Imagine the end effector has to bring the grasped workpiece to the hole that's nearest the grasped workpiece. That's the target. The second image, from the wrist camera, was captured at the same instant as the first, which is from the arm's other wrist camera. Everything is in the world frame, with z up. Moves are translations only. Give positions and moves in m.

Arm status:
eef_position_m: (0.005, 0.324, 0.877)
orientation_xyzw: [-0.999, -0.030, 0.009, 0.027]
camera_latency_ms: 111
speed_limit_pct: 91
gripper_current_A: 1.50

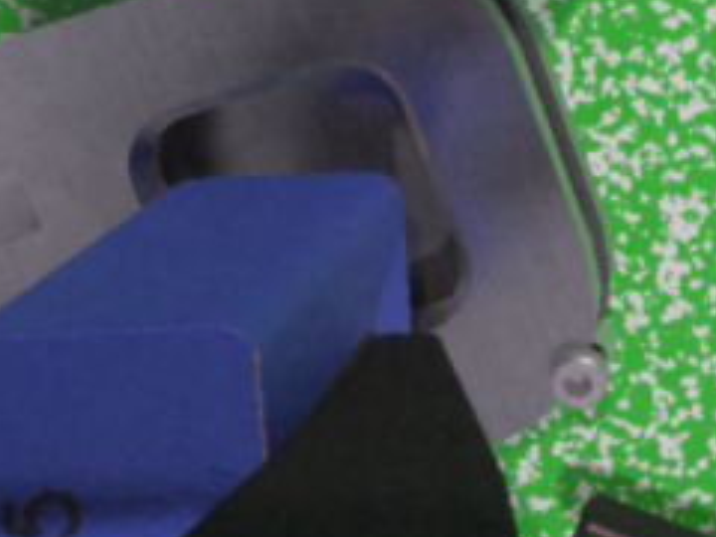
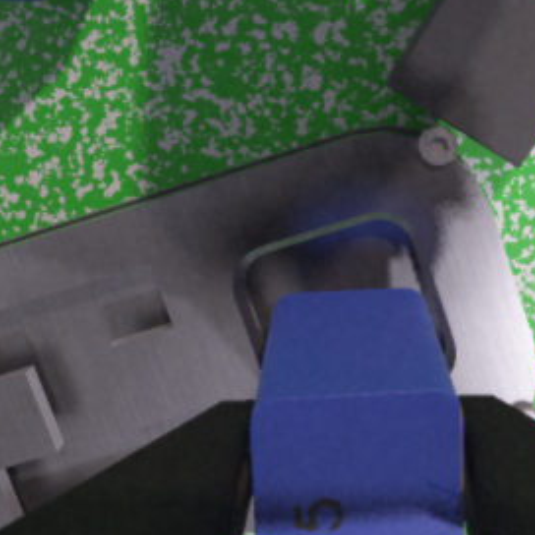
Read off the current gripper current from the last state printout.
1.50 A
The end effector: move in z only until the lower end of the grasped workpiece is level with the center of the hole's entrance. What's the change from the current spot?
(0.000, 0.000, -0.005)
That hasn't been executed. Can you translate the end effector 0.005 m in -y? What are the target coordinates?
(0.005, 0.319, 0.877)
